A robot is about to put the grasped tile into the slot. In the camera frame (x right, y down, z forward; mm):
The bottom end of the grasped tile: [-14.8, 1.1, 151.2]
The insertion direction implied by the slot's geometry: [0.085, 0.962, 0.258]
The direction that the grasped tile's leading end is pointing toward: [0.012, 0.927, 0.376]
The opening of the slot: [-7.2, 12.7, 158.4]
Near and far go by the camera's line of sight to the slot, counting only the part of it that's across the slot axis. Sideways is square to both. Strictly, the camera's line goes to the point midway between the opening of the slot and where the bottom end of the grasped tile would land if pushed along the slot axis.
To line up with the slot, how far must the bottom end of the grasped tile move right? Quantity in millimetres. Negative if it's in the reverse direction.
6.8
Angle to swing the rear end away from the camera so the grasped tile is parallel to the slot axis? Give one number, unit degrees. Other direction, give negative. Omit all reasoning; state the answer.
7
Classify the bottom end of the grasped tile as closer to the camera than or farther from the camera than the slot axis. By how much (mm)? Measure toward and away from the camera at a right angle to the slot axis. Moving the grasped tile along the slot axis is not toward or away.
3.2 mm closer
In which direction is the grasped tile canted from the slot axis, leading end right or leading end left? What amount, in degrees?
3 degrees left
